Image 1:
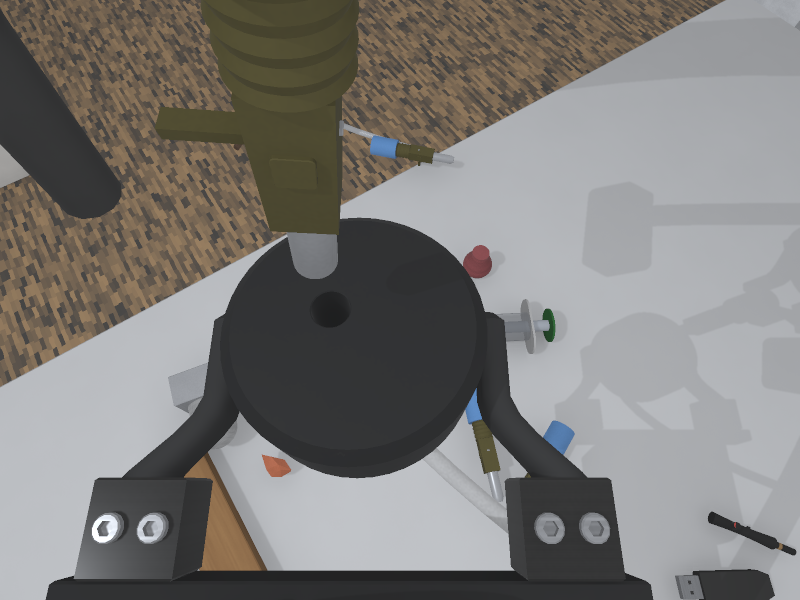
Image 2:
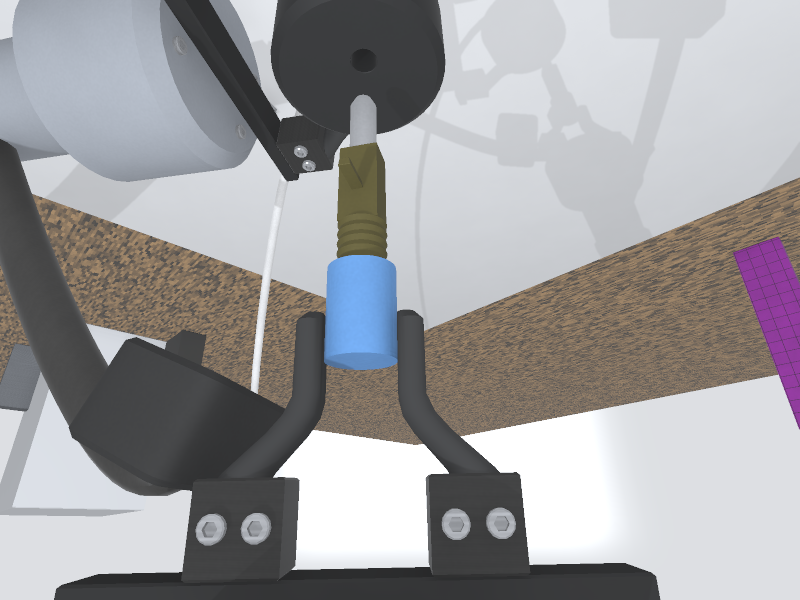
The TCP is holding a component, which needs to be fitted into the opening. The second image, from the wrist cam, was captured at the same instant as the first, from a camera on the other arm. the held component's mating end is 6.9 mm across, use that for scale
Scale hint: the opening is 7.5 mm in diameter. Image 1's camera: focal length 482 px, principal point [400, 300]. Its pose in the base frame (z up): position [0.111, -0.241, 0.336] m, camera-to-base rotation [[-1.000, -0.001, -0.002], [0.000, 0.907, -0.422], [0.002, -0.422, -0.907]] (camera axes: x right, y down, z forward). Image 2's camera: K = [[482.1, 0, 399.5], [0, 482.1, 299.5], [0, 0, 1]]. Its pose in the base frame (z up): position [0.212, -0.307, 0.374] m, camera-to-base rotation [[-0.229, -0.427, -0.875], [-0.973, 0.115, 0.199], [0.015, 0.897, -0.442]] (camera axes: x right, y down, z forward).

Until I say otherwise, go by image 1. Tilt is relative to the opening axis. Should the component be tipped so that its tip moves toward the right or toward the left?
Its tip should move toward the right.
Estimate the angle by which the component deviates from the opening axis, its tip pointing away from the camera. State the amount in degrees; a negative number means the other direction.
3
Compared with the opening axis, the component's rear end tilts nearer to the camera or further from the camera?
Nearer
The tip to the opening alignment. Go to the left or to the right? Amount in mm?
0.1 mm right
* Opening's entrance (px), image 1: [330, 308]
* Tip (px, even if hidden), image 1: [316, 266]
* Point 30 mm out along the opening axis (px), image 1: [301, 214]
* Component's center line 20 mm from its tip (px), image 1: [306, 189]
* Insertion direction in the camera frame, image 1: [0.00, 0.43, 0.90]
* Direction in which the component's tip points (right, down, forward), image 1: [-0.09, 0.40, 0.91]
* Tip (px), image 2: [363, 100]
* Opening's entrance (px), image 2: [363, 61]
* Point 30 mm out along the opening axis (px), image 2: [363, 140]
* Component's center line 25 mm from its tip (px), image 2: [362, 179]
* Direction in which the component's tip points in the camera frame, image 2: [-0.02, -0.93, 0.36]
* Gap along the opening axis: 16.1 mm
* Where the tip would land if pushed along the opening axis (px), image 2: [363, 60]
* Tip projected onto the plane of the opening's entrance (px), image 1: [329, 308]
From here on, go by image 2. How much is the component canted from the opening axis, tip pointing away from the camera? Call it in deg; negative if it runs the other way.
-6
